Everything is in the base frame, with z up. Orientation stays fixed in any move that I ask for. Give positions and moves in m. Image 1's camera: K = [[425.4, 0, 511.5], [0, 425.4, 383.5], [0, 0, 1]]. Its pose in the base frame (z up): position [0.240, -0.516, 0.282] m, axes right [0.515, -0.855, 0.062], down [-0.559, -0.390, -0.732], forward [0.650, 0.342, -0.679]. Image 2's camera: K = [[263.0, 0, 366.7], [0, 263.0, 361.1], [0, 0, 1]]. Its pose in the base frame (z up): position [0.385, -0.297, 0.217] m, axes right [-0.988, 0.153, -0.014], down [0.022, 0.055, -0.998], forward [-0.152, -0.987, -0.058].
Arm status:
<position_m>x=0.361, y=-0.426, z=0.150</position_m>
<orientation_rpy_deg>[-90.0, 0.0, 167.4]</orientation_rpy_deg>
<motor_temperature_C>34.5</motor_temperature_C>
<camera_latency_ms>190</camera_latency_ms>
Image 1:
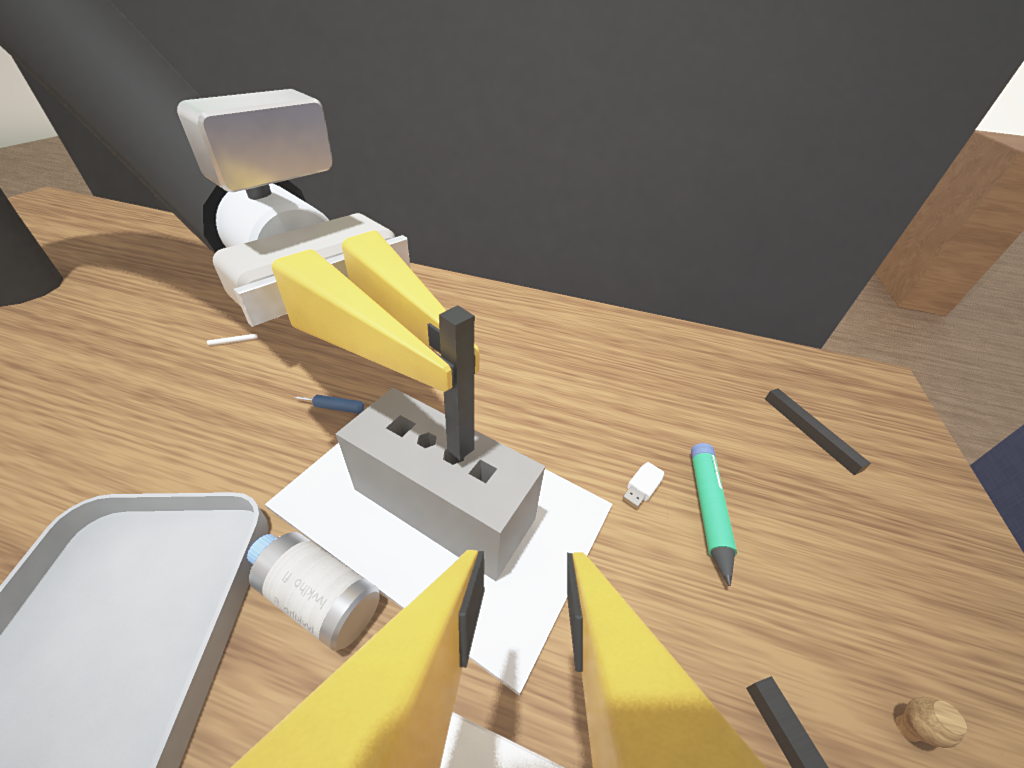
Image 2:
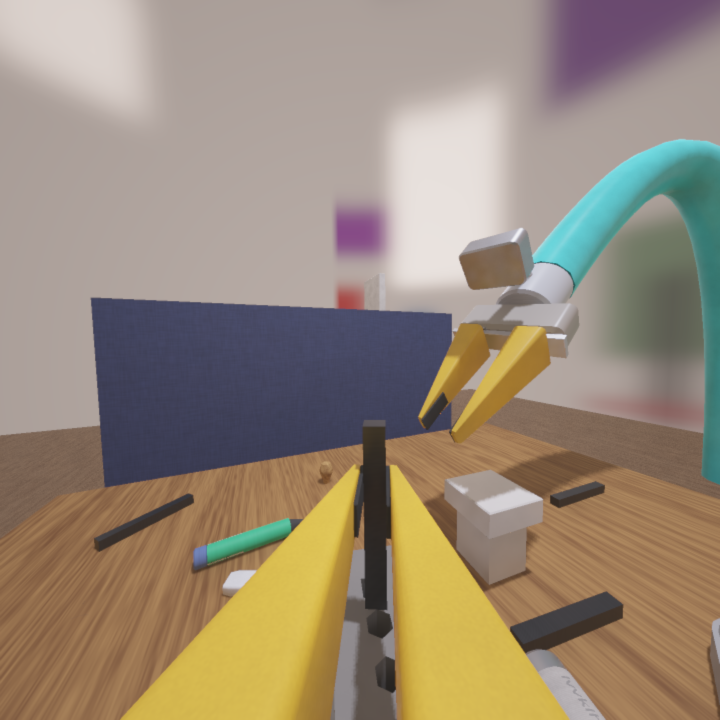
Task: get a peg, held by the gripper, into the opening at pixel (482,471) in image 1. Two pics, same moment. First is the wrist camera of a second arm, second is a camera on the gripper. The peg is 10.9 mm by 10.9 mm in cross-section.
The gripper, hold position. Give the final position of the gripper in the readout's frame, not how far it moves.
x=0.361, y=-0.426, z=0.150
